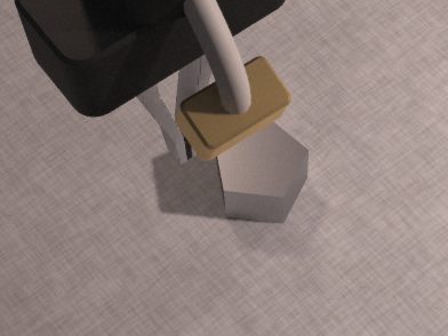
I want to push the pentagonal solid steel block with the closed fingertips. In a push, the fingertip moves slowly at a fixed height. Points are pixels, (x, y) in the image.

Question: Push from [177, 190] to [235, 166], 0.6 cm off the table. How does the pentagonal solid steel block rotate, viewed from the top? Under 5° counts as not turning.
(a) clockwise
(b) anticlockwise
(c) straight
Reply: a
